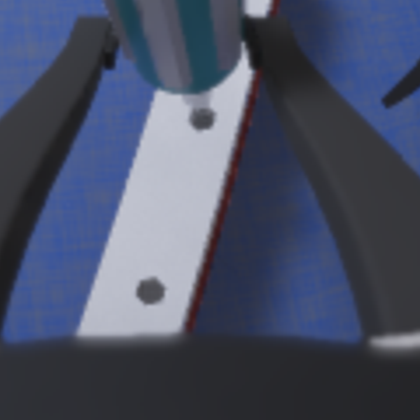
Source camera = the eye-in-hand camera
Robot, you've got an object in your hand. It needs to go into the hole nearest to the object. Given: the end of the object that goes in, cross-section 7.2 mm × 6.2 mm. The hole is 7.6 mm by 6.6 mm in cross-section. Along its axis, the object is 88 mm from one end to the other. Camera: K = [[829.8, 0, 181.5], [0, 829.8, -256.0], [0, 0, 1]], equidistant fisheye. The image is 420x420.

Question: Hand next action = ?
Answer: It's lined up and straight, so push it straight in.
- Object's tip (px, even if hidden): [197, 97]
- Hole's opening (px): [202, 118]
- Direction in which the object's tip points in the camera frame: [0.09, 0.69, 0.71]
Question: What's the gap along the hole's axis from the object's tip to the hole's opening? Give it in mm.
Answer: Can't tell exactly at this size: probably 12 to 34 mm. A closer look would help.
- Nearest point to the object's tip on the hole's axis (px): [197, 98]
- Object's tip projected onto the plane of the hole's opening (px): [202, 117]
